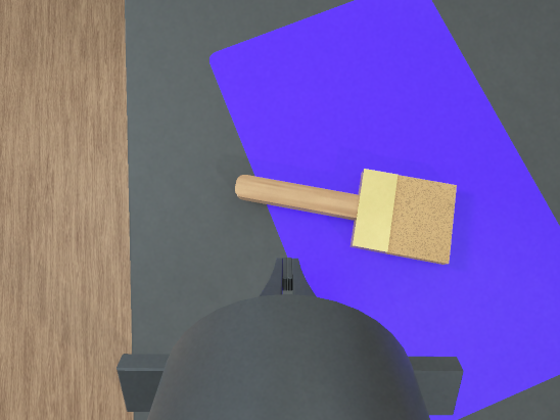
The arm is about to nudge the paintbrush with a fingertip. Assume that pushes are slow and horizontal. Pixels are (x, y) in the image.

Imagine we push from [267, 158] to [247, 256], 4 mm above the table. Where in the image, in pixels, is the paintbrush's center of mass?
[366, 209]

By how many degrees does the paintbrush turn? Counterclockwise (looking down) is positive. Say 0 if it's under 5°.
36
